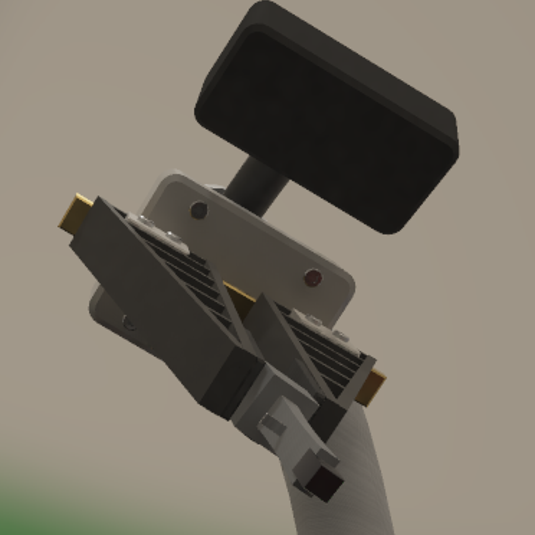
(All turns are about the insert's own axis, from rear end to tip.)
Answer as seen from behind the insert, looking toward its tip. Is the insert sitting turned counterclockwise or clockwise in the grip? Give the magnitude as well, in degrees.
5.1° counterclockwise
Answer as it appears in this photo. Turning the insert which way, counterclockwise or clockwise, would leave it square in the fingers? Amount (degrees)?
5.1° counterclockwise
